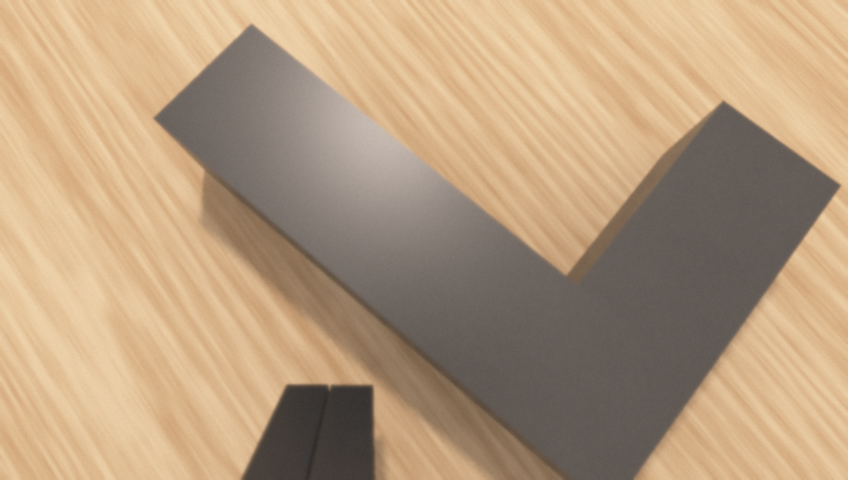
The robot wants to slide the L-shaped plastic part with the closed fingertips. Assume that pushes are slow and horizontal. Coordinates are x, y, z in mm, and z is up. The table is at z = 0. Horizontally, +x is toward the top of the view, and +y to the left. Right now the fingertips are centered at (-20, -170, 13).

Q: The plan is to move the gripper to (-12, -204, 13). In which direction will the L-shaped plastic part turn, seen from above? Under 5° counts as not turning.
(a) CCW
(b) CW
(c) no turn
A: a
